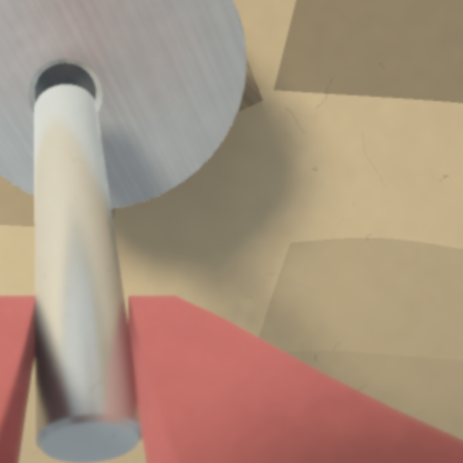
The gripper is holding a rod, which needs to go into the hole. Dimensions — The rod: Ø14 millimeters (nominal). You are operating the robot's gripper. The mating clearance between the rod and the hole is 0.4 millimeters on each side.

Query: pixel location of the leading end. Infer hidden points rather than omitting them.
(65, 109)
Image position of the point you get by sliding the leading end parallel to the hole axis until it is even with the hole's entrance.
(66, 96)
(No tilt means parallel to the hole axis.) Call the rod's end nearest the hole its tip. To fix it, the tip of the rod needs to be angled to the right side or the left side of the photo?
It needs to be angled to the right side.
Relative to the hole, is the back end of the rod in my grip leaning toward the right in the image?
Yes
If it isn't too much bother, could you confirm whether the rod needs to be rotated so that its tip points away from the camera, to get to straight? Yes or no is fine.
Yes
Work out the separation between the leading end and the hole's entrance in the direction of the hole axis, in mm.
9.2 mm
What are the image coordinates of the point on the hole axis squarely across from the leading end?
(64, 108)
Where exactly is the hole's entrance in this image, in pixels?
(65, 95)
